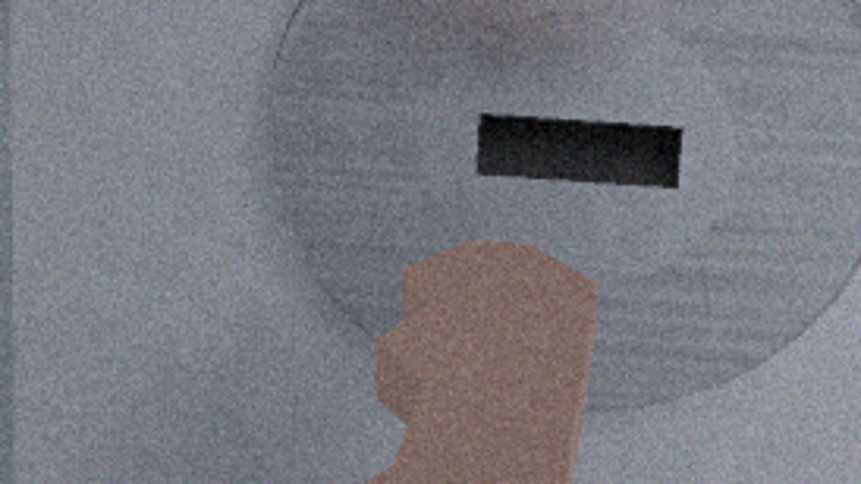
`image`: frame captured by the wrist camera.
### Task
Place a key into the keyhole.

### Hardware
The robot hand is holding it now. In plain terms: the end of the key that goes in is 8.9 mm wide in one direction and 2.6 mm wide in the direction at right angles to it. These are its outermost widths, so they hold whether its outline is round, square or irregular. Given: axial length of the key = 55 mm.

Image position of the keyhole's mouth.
x=579, y=150

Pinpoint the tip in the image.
x=499, y=268

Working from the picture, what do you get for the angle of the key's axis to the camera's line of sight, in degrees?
30°

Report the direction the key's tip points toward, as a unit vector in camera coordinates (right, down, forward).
[0.08, -0.28, 0.96]

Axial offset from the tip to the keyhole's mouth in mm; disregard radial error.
11 mm

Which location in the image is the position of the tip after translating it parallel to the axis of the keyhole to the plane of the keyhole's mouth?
x=513, y=138

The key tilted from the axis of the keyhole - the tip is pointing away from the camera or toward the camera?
away

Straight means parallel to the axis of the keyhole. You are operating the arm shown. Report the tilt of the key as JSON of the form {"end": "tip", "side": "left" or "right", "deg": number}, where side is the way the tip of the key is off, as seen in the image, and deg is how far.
{"end": "tip", "side": "right", "deg": 3}

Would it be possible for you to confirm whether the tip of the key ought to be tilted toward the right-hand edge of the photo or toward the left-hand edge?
It ought to be tilted toward the left-hand edge.

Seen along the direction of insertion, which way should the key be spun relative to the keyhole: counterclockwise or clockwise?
It should be spun clockwise.

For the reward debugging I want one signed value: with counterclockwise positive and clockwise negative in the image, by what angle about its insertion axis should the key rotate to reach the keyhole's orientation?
-2°
